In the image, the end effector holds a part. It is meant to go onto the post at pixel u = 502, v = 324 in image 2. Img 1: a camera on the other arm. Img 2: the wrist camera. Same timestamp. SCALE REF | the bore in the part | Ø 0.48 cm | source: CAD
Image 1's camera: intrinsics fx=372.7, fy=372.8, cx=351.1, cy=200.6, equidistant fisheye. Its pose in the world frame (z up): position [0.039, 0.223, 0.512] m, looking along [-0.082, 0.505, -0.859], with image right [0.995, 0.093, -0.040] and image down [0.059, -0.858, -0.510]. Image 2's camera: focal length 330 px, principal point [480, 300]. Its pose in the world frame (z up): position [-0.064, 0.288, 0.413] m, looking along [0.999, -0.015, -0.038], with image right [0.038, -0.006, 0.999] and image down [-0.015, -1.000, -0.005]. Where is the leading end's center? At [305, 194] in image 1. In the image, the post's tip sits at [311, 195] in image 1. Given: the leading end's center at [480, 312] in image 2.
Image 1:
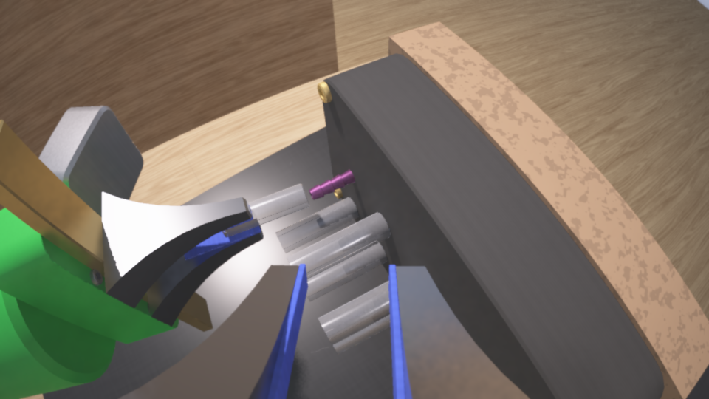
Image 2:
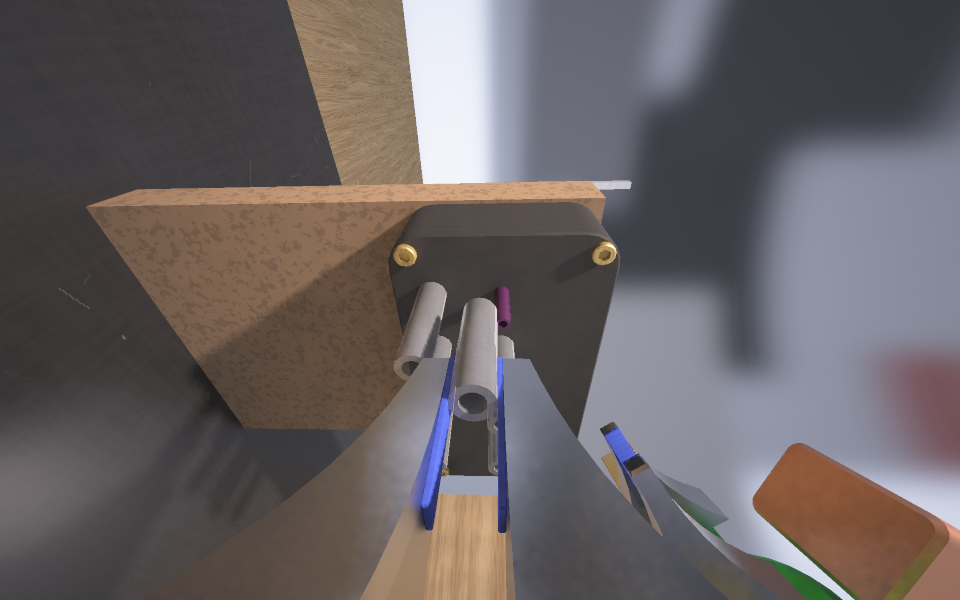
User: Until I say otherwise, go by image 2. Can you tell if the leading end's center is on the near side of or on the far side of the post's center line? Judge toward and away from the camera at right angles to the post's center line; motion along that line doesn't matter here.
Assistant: Near side

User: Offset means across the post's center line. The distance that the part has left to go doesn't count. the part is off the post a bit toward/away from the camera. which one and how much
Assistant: toward, 4.4 mm

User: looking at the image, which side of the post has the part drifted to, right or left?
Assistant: left

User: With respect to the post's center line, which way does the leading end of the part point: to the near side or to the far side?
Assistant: Far side

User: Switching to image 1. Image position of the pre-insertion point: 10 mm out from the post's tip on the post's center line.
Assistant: [281, 209]

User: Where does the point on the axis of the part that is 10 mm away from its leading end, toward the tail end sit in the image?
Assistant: [276, 205]

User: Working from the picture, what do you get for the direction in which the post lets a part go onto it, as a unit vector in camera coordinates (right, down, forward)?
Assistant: [0.88, -0.43, 0.21]

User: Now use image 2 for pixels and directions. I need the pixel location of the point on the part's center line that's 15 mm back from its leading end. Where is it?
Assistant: [477, 350]

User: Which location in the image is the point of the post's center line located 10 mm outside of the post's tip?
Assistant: [504, 352]

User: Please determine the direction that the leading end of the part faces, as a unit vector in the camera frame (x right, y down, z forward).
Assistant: [0.04, -0.47, 0.88]

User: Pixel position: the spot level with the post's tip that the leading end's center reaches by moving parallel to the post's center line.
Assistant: [480, 310]

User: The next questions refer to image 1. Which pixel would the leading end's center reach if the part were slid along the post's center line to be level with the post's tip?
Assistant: [307, 193]

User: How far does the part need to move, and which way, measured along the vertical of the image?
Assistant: 0.8 mm toward the bottom
